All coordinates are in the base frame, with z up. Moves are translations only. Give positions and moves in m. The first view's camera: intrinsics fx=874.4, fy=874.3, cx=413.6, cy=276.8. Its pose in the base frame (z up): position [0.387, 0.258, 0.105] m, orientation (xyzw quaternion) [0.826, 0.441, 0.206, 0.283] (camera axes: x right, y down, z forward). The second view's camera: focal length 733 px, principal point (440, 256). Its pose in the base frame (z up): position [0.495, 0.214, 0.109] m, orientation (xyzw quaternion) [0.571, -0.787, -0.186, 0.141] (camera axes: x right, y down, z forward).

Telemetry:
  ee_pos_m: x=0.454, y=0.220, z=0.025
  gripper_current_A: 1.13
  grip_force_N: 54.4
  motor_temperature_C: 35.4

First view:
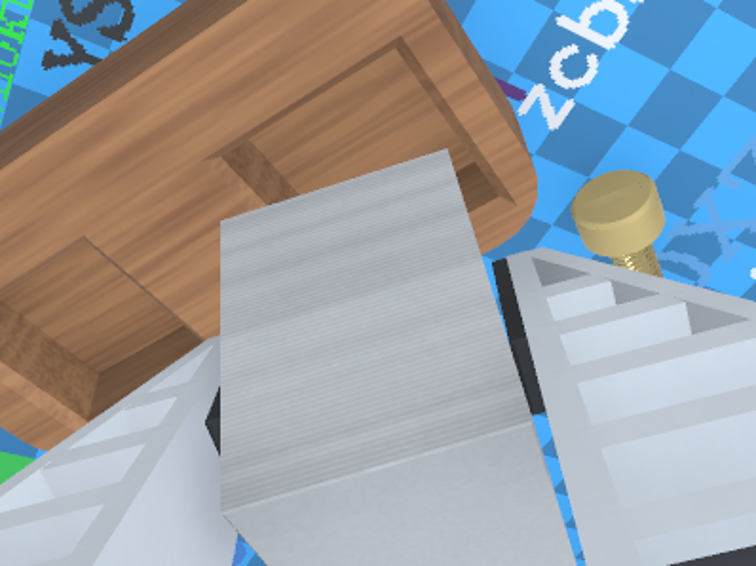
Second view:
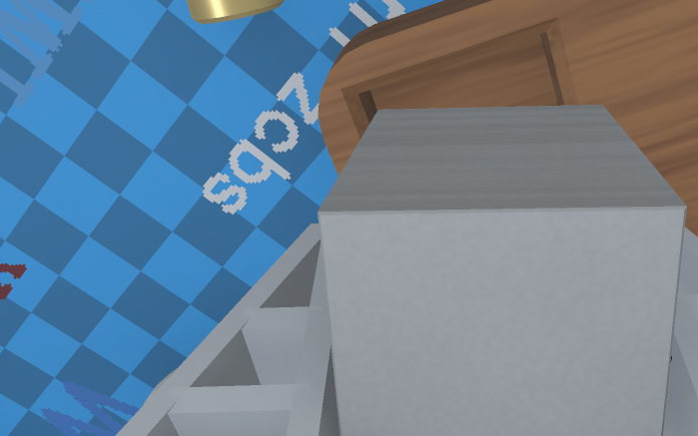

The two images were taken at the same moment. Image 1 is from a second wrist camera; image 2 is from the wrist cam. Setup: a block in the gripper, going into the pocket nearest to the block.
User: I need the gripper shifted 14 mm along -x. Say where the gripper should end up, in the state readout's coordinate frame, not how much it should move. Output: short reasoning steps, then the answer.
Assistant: Now at x=0.454, y=0.220, z=0.025
Move by x=-0.014, y=0.000, z=0.000
x: 0.454 - 0.014 = 0.440
y: 0.220 + 0.000 = 0.220
z: 0.025 + 0.000 = 0.025
Final answer: x=0.440, y=0.220, z=0.025

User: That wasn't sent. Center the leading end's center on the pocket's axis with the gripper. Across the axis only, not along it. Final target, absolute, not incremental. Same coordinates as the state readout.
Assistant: x=0.455, y=0.220, z=0.025

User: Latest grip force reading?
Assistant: 54.4 N
